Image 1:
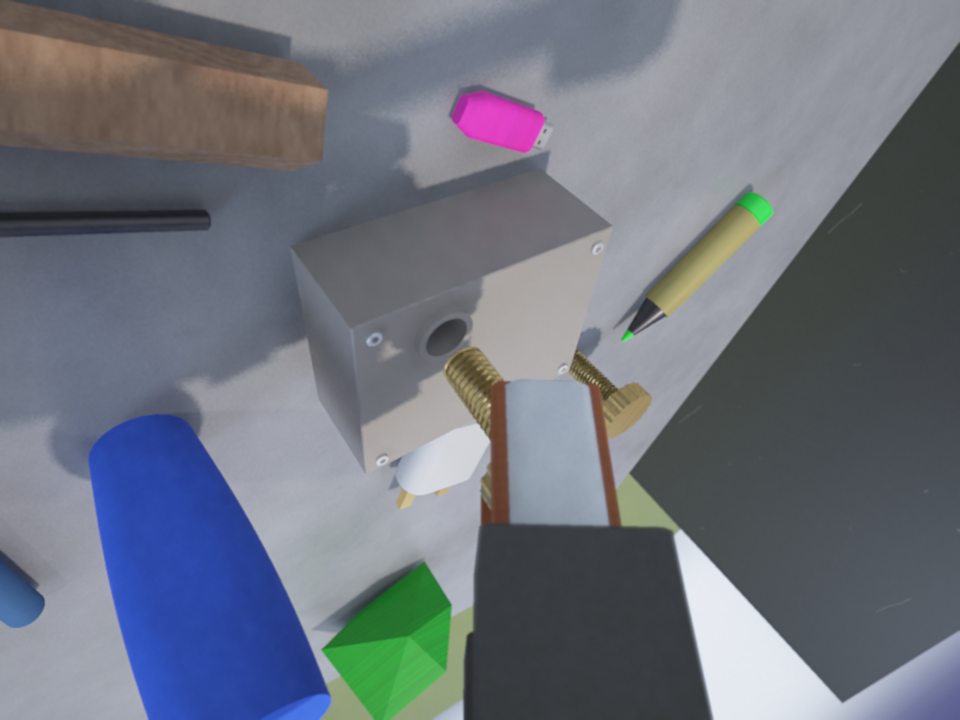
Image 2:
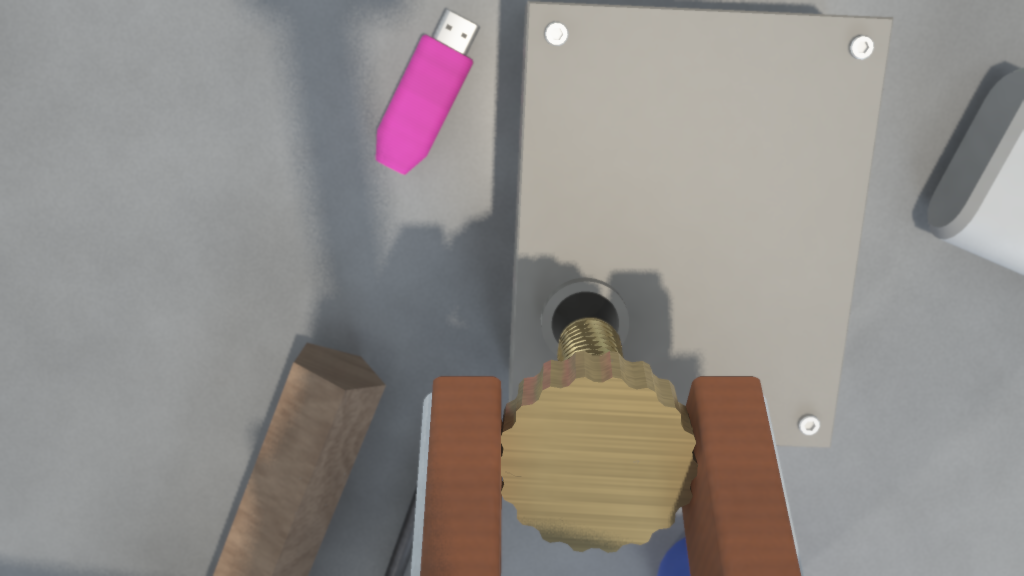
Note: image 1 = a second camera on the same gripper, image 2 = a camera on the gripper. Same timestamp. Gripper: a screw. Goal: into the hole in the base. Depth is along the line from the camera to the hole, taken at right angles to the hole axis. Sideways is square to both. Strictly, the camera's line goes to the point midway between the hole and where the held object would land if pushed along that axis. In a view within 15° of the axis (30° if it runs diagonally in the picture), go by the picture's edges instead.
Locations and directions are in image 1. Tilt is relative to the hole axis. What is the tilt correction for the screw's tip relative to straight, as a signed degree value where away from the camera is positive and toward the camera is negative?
-5°

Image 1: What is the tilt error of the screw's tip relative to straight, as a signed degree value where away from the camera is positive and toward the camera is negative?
+5°

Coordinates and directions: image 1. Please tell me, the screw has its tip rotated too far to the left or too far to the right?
Too far to the right.

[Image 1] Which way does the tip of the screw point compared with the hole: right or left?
Right
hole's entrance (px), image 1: (446, 337)
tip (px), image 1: (462, 362)
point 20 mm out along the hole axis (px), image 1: (489, 387)
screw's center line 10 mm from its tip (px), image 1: (481, 388)
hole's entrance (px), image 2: (585, 324)
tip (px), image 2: (589, 345)
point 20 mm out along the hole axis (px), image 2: (594, 358)
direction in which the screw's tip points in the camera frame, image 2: [0.05, -0.35, 0.94]
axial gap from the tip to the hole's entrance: 9.5 mm
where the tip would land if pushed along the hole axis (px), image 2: (585, 330)
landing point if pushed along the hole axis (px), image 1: (442, 339)

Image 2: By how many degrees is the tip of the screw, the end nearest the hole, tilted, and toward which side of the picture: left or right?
4° to the right

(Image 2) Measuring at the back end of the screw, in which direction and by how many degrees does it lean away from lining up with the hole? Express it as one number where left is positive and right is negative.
+4°
